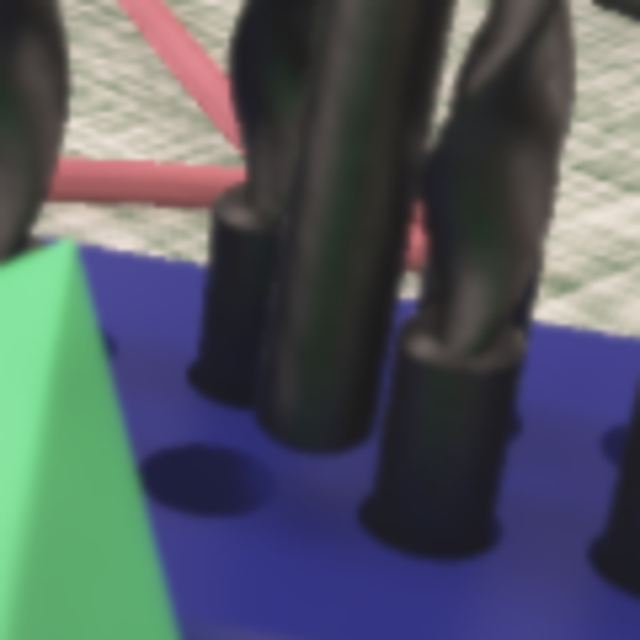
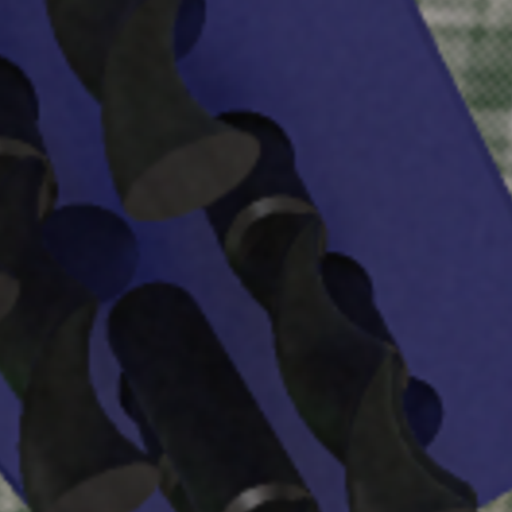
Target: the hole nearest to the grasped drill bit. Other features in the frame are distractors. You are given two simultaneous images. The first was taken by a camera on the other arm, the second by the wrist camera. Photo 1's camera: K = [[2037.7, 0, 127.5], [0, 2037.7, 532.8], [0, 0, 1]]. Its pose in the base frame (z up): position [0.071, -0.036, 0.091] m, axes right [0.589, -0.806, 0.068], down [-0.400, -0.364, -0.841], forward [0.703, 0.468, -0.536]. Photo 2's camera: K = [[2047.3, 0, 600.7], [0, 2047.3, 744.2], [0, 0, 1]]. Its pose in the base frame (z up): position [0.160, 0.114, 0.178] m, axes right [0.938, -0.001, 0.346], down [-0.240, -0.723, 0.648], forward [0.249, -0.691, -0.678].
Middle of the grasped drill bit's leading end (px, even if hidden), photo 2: [151, 321]
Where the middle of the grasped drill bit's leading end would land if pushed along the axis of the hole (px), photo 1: [304, 480]
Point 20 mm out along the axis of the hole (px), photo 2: [125, 384]
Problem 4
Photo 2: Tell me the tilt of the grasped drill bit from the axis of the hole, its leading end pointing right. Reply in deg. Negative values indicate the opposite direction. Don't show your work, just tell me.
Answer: -5
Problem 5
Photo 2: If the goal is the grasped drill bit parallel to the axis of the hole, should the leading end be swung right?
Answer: Yes
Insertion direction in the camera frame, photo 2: [-0.35, -0.65, 0.68]
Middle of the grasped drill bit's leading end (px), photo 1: [311, 433]
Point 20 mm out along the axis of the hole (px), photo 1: [235, 203]
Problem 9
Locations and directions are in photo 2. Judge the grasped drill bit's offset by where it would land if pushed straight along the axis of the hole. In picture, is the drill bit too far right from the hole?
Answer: Yes
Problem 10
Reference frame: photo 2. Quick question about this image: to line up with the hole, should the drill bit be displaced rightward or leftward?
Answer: It should be displaced leftward.
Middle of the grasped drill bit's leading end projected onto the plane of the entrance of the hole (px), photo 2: [143, 299]
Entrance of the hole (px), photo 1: [206, 479]
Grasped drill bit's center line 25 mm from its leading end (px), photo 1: [376, 65]
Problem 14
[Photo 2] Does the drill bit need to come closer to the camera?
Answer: Yes.
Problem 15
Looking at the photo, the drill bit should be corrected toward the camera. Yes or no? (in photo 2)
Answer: Yes
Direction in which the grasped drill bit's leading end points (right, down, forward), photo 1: [-0.12, 0.87, 0.48]
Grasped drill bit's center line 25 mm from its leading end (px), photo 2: [242, 483]
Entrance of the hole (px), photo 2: [80, 256]
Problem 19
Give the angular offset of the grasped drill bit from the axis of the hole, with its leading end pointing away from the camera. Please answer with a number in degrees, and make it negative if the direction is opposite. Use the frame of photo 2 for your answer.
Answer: -1
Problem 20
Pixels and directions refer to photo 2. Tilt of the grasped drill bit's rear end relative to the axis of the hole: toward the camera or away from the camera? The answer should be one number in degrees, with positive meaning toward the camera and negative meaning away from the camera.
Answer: -1
